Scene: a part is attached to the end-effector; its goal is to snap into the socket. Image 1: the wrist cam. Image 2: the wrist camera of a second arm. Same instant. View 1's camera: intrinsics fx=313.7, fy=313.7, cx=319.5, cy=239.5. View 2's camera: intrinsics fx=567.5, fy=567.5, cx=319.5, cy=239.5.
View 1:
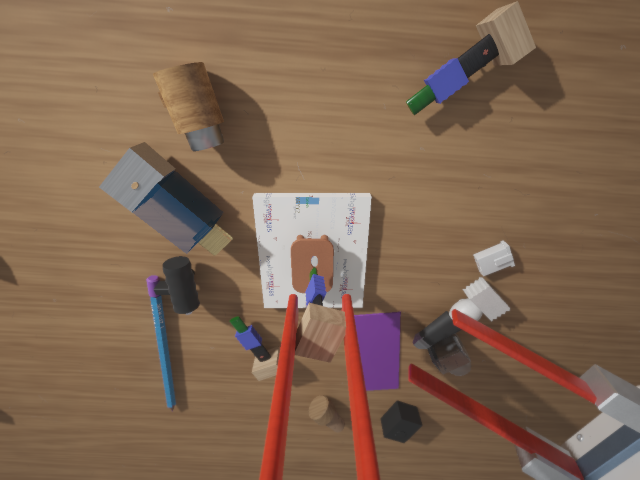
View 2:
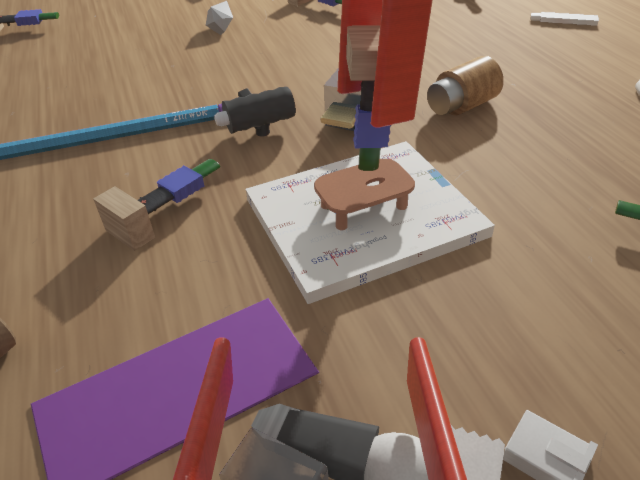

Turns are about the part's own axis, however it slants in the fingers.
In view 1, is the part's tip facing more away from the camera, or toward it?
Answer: away
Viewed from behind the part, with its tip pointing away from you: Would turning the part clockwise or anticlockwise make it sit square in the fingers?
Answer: anticlockwise
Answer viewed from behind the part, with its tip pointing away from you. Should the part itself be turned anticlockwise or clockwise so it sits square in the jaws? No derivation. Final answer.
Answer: anticlockwise
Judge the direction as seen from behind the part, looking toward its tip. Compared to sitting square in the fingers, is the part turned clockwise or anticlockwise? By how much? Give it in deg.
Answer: clockwise, 21 degrees
